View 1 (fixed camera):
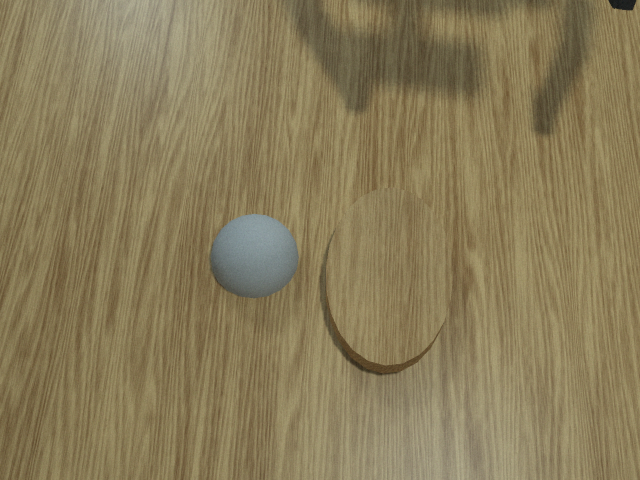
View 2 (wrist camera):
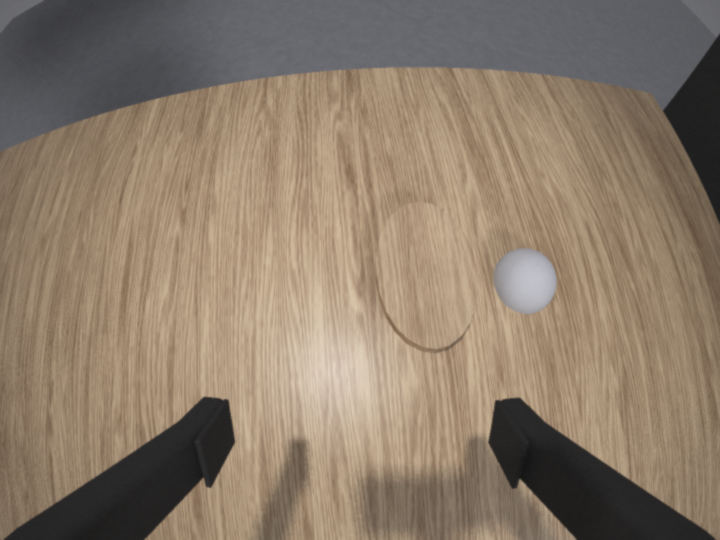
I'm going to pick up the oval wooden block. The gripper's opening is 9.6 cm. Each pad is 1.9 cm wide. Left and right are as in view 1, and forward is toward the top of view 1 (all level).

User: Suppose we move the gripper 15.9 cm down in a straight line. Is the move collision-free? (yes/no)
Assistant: no
